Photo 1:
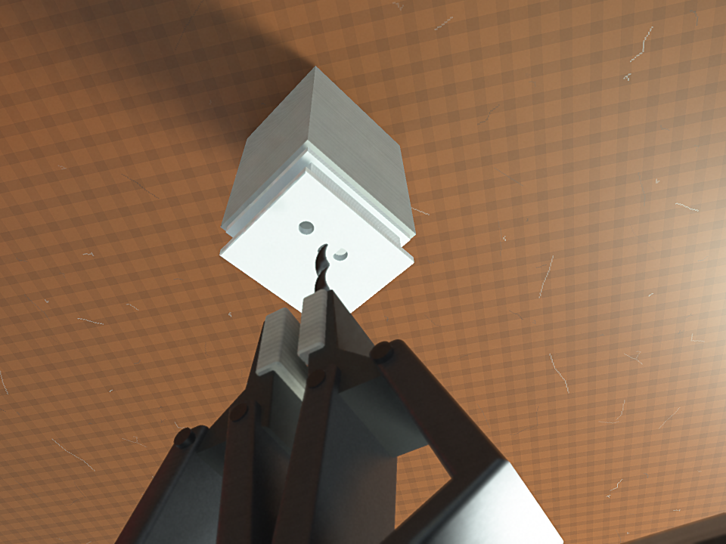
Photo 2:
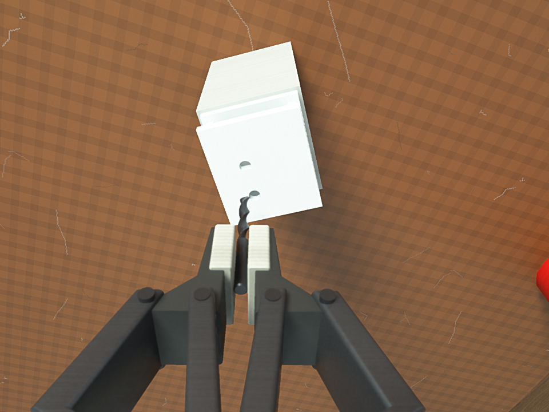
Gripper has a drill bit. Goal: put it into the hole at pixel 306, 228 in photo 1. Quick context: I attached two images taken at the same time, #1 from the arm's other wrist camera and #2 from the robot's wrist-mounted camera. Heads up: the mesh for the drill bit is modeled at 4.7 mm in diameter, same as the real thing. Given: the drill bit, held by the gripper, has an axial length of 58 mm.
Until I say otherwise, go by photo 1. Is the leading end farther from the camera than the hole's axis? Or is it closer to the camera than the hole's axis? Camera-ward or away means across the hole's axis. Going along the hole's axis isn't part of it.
farther

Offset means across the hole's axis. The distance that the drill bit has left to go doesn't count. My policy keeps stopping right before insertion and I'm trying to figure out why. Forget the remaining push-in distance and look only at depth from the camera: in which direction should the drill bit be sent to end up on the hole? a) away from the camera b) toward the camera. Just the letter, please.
b
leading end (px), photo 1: (322, 248)
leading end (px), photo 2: (244, 198)

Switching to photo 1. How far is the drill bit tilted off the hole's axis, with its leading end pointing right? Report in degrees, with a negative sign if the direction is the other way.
-1
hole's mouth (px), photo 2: (254, 195)

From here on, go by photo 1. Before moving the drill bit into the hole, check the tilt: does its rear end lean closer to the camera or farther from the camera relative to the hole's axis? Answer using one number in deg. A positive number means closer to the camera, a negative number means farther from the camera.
-2
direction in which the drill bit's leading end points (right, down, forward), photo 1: [-0.05, -0.63, 0.78]
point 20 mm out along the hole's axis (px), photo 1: (303, 263)
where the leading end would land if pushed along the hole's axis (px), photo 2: (245, 187)
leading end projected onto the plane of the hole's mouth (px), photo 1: (323, 231)

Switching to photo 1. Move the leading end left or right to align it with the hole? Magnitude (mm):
left, 6 mm

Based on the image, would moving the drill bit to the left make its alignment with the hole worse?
No
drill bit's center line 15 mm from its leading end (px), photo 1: (322, 278)

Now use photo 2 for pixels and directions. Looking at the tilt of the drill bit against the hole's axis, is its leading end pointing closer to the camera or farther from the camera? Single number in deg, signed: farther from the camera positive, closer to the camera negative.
3

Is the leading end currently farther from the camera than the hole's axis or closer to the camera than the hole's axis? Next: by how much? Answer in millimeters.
closer, 4 mm

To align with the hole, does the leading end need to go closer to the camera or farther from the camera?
farther
